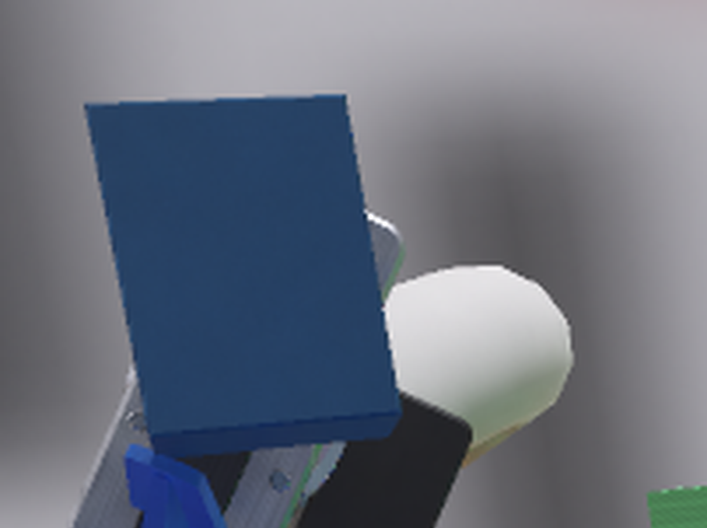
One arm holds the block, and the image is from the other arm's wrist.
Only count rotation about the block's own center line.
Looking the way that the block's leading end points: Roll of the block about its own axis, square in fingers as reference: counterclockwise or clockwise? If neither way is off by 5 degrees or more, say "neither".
Clockwise

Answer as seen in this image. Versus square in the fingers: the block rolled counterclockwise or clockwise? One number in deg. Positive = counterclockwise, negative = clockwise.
32

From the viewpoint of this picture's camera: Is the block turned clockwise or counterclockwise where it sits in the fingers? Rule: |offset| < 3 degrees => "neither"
Counterclockwise
